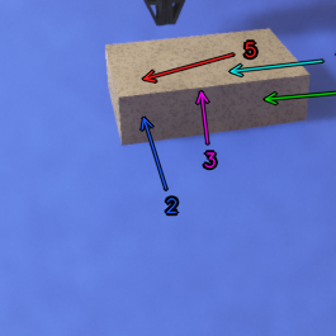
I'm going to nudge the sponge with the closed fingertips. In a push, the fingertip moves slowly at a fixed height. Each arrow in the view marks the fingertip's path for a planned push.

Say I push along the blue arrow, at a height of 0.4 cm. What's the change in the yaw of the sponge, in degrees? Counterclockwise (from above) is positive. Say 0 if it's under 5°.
-16

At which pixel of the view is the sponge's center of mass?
[202, 81]

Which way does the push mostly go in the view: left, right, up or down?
up
